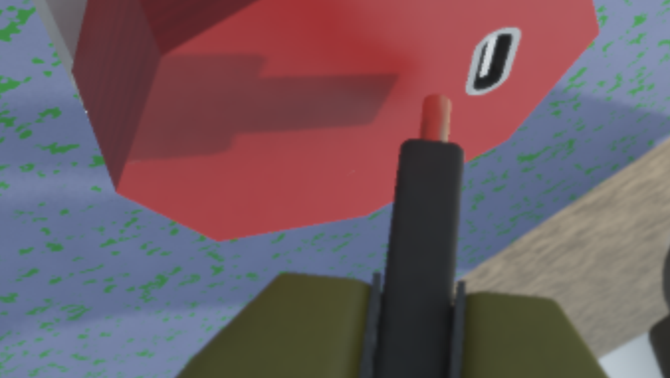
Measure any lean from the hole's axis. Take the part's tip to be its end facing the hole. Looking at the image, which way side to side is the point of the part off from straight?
Right
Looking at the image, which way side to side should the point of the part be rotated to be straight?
Left
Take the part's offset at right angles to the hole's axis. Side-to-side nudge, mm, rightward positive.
7 mm
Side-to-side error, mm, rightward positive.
-7 mm
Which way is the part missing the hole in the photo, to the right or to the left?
It's missing it to the left.
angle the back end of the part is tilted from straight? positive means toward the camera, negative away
+21°
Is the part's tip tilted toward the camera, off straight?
No.
